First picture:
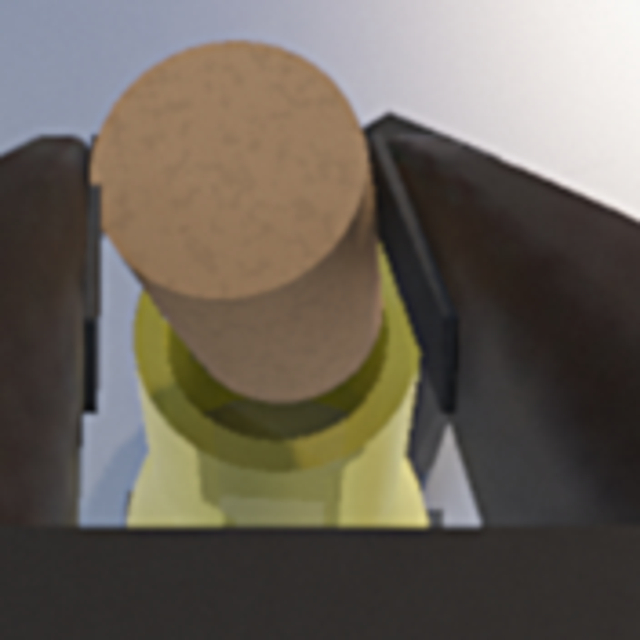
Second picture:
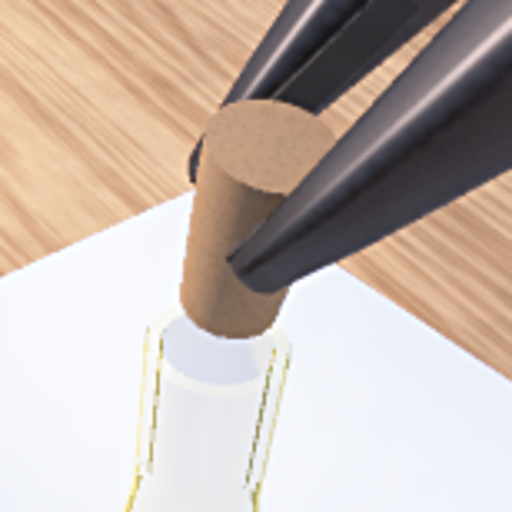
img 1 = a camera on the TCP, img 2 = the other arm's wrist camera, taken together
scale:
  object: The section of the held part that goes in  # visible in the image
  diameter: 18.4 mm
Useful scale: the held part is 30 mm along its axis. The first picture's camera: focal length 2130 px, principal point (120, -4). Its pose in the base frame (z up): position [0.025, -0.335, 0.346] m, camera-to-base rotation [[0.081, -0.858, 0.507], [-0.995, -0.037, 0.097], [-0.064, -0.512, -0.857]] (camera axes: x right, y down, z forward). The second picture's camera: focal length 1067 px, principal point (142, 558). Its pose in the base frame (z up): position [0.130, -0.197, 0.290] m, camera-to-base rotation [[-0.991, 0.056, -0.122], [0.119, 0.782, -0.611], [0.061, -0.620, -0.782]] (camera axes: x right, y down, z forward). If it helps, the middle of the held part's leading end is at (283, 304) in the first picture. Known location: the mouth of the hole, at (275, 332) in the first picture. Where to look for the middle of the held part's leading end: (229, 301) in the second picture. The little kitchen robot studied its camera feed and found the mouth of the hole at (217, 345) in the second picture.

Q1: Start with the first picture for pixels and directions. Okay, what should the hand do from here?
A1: Swing the held part's tail end 8° right and 4° away from the camera, pivoting on its leading end. Shift the held part 0.6 mm left and 1.0 mm away from the camera. Then push it straight in.
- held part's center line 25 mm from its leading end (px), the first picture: (236, 190)
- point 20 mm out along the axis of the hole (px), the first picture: (275, 235)
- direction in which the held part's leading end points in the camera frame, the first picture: [0.20, 0.45, 0.87]
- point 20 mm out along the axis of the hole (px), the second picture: (233, 242)
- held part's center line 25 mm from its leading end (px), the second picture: (266, 173)
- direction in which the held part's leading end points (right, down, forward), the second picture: [-0.14, 0.51, 0.85]
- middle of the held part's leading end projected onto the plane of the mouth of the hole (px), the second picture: (222, 342)
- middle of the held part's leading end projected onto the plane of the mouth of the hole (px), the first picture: (283, 343)
